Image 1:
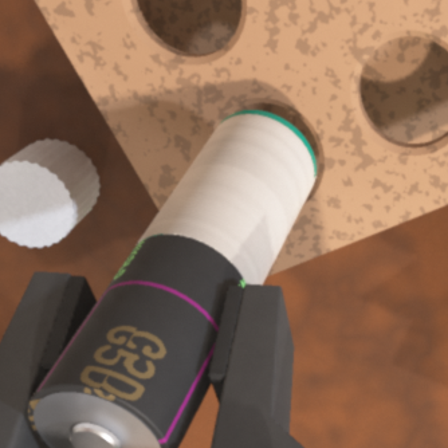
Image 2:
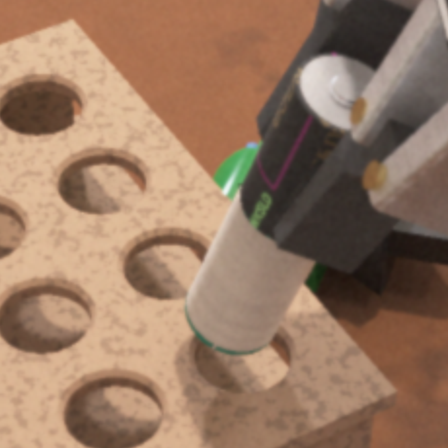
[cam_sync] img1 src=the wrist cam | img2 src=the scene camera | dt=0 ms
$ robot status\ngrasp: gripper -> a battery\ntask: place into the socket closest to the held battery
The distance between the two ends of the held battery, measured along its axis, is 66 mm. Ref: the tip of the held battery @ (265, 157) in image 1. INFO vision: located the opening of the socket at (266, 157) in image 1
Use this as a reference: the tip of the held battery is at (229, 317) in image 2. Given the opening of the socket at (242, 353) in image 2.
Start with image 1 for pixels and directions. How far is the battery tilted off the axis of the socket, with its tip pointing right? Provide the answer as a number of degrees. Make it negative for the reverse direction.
+9

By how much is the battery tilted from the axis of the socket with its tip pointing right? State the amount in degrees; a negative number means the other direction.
+9

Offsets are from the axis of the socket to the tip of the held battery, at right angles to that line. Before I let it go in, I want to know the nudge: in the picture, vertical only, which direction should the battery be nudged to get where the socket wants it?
Down

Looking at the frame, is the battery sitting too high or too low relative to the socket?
Too high

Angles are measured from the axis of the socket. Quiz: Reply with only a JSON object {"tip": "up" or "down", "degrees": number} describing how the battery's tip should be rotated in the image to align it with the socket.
{"tip": "down", "degrees": 16}

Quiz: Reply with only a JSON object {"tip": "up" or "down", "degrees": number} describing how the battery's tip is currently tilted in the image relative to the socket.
{"tip": "up", "degrees": 16}

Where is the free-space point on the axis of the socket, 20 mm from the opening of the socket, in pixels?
(240, 192)

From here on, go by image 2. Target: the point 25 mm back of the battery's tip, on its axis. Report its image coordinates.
(270, 238)

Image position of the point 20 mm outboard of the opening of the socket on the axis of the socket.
(244, 280)

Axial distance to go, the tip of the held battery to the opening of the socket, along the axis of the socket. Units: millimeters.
9 mm

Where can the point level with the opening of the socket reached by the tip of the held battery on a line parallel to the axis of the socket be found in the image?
(228, 347)

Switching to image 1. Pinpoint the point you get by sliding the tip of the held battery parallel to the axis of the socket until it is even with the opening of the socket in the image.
(275, 144)

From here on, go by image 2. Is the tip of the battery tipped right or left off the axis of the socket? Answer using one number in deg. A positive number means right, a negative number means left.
-17
